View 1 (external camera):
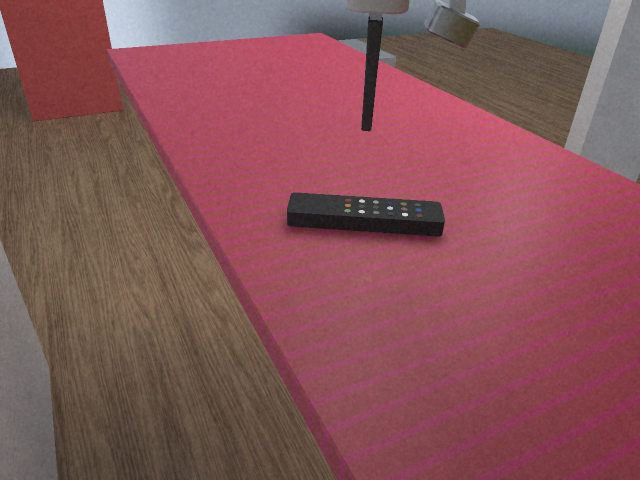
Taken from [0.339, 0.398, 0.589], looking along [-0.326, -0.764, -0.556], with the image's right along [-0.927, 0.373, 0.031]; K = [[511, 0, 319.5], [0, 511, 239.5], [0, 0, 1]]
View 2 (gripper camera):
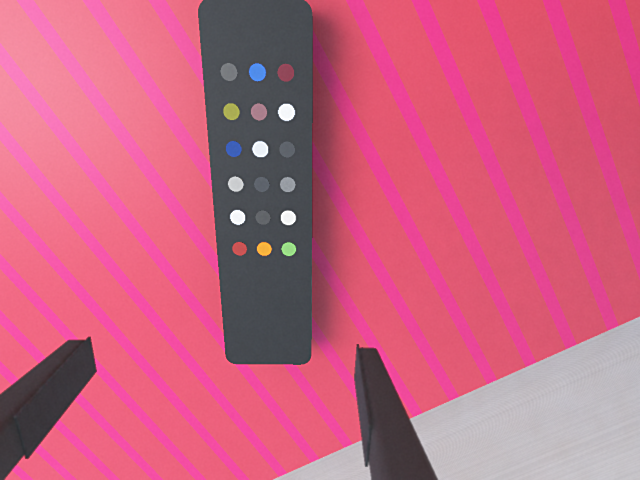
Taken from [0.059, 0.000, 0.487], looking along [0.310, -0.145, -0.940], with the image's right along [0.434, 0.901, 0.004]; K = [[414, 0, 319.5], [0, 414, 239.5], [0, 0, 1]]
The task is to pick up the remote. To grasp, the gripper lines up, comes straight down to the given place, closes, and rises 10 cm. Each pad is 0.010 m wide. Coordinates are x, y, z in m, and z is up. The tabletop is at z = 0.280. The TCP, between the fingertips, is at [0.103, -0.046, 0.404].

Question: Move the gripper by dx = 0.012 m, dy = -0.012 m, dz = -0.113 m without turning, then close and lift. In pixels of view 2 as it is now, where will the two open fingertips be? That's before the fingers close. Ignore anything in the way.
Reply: [202, 245] and [324, 249]

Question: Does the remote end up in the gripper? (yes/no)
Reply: yes

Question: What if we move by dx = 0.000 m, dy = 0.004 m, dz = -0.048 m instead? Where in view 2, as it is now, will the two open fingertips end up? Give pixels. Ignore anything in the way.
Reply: [175, 265] and [355, 270]

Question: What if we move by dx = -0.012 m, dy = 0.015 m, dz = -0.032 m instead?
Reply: [167, 238] and [376, 244]

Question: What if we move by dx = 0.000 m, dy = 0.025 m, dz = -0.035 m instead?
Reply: [218, 255] and [418, 261]

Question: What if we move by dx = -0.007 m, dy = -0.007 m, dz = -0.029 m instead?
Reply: [112, 286] and [318, 292]

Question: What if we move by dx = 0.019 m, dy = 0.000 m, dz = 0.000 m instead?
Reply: [138, 410] and [385, 416]

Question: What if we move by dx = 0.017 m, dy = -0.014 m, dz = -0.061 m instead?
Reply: [170, 307] and [328, 312]
